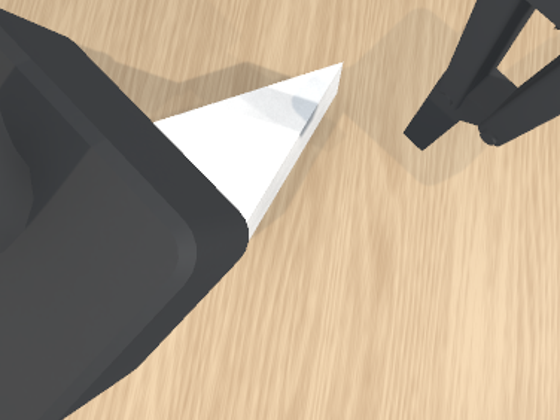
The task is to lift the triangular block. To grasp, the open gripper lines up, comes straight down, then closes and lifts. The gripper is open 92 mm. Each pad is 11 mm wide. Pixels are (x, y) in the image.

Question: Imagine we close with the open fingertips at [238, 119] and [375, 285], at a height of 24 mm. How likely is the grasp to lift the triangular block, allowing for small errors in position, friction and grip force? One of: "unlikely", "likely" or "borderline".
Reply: unlikely
